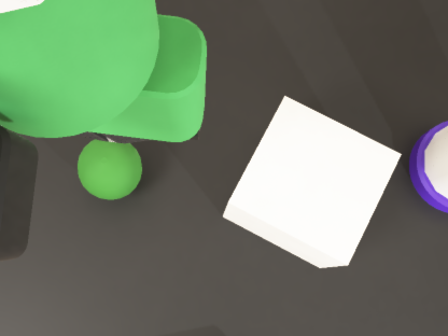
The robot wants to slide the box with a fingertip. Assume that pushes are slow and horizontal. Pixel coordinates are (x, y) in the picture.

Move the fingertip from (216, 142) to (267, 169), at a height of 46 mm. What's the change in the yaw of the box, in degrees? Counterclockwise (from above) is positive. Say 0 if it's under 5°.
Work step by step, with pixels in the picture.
In the picture, it goes mostly right.
The center of mass is at (303, 188).
The push's line passes through the center of mass.
Pushing right, through the center of mass, slides it with almost no turn.
Answer: 0
